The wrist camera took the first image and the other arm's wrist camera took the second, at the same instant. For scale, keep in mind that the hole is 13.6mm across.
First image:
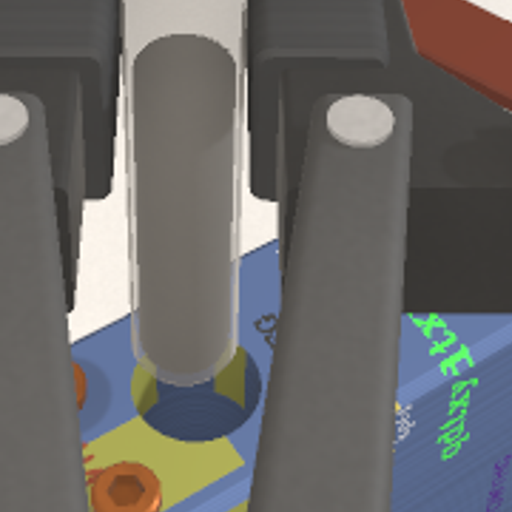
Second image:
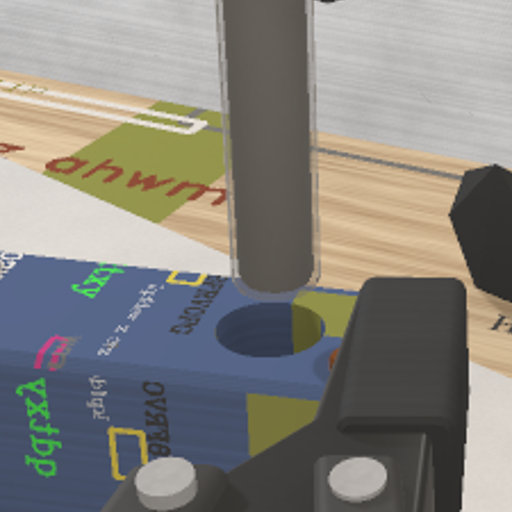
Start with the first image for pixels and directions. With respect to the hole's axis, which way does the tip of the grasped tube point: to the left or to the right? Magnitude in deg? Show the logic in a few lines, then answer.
Tip at (184, 345)
30 mm back along its center line: (184, 138)
If it were straight, that would be at (183, 138)
The difference has a component of 0.7 px to the right
At about 11.13 px/mm, that's 0.7 / 11.13 = 0.1 mm
Its rear end leans asin(0.1 / 30) = 0° that way
Final answer: 0 degrees
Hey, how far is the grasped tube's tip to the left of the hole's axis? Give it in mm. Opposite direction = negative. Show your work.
Tip at (184, 345), hole at (196, 385)
Gap along the axis ≈ 7.1 mm
Pushed straight in, it lands at (184, 387)
Its miss has a component of 11.5 px to the left
Scale that way ≈ 9.66 px/mm
Offset = 11.5 / 9.66 = 1.2 mm
Final answer: 1.2
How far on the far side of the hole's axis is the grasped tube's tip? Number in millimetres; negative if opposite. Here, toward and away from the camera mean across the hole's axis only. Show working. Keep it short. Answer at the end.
The first image: tip at (184, 345), hole at (196, 385)
The second image: tip at (276, 282), hole at (270, 329)
Let g be the gap along the axis, d the offset away from the first image's camera, and s the offset to the right in the first image
s ≈ -1.2 mm
In the first image it looks 3.9 mm out along the axis: 0.58 g + 0.82 d = 3.9
In the second image it looks 5.7 mm out along the axis: 0.86 g - 0.33 d + 0.39 s = 5.7
Solving: g = 7.1 mm, d = -0.2 mm
Final answer: -0.2
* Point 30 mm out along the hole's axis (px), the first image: (196, 189)
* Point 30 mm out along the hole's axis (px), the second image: (261, 105)
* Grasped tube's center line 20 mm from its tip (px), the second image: (270, 131)
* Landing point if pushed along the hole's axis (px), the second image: (278, 331)
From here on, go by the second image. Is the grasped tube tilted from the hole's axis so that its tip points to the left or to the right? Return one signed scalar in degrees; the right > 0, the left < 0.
0
